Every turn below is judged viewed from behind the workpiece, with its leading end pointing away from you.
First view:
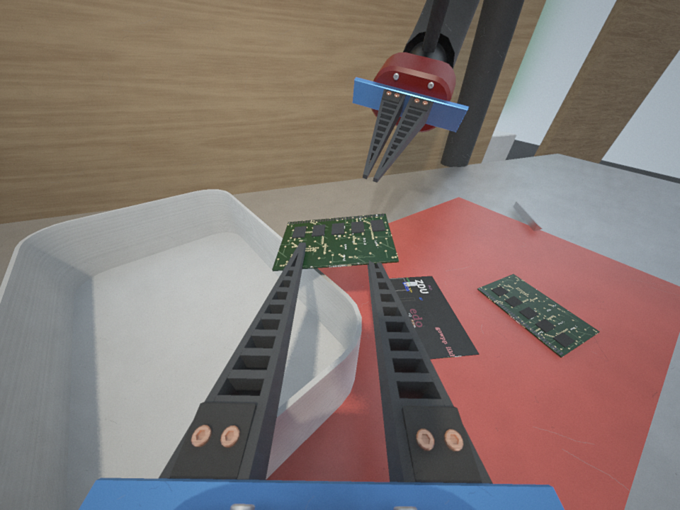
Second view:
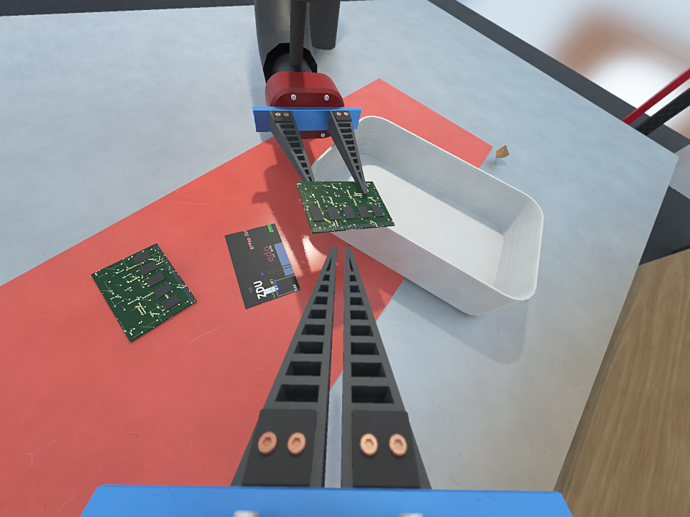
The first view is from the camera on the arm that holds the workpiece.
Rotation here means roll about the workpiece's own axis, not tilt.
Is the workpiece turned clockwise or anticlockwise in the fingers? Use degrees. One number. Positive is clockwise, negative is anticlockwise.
-7
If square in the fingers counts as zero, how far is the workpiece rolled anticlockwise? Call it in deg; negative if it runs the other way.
7
